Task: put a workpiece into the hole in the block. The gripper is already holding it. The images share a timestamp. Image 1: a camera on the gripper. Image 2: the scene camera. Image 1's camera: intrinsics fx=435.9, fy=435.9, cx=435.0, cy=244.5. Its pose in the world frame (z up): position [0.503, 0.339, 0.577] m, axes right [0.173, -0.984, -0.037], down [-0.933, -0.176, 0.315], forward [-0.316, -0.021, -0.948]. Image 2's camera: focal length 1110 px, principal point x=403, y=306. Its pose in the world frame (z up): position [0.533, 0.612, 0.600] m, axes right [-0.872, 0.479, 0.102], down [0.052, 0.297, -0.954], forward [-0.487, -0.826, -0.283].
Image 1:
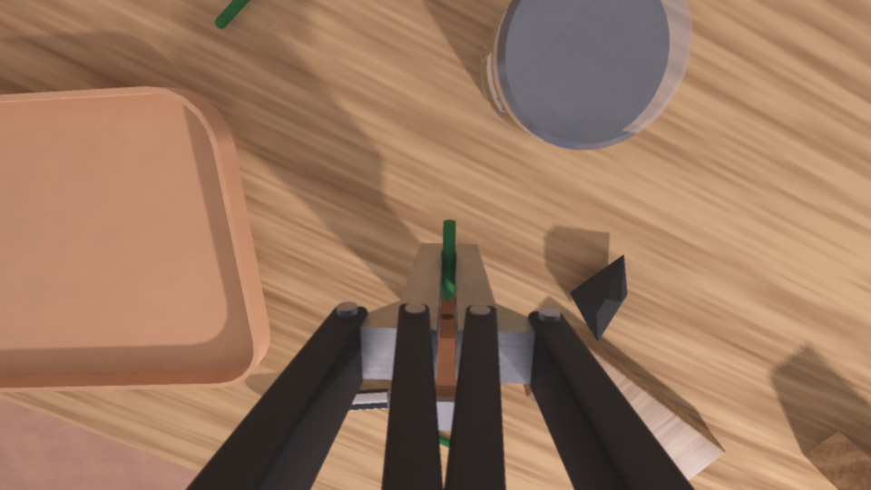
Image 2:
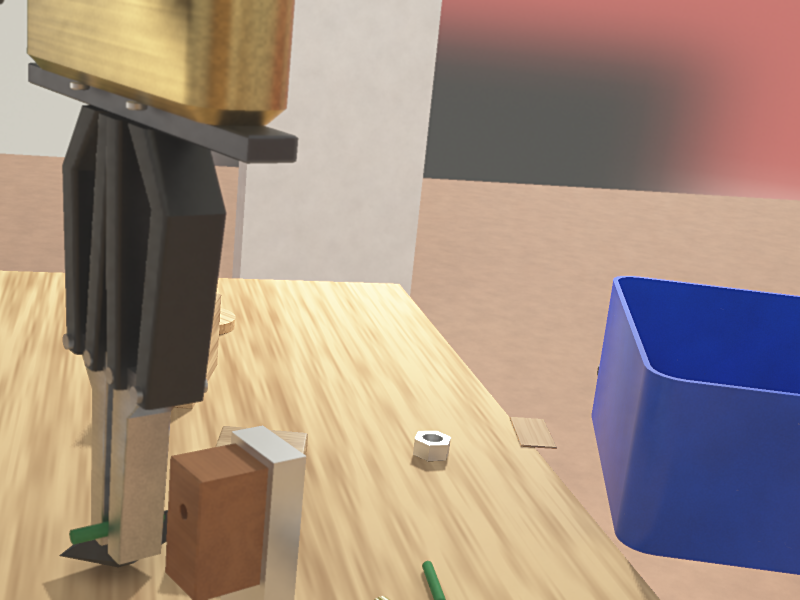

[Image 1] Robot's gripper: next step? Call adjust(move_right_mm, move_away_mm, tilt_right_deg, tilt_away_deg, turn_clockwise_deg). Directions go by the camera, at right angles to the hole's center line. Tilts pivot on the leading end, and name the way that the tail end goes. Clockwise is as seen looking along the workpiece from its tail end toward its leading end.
adjust(-0.1, 0.1, 0, 0, 0)
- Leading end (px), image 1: x=447, y=300
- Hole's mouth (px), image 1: x=447, y=316
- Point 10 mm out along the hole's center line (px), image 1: x=447, y=289
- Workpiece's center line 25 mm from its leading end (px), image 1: x=449, y=229
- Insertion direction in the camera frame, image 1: [-0.02, 0.95, 0.32]
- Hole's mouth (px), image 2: x=183, y=511
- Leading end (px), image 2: x=164, y=515
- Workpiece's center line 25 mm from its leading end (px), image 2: x=82, y=534
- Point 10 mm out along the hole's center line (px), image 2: x=152, y=519
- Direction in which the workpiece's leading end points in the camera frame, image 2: [0.78, -0.10, 0.62]
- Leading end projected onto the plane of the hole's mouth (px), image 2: x=183, y=511
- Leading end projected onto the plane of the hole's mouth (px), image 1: x=447, y=316
